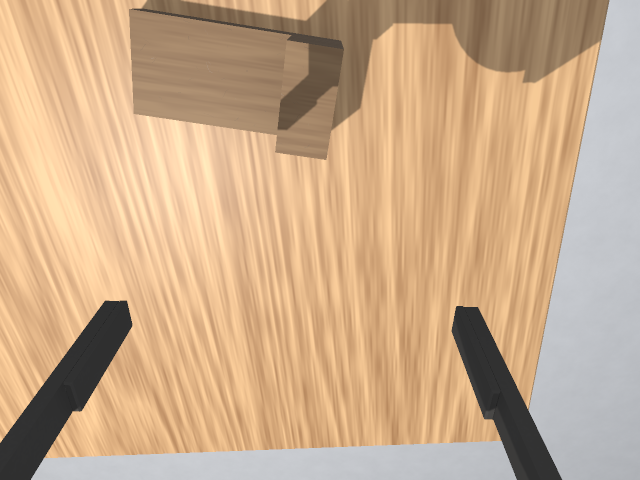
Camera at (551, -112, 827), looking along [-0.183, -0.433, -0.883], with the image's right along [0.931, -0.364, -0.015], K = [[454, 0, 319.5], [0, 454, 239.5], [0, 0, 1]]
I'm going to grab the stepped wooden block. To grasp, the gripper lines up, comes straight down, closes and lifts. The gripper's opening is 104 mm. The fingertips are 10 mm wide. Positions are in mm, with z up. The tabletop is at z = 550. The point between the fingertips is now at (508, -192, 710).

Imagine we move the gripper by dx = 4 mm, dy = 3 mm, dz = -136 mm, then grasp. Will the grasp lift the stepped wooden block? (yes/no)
no

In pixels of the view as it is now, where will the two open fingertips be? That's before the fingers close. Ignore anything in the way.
(223, 164) and (402, 167)
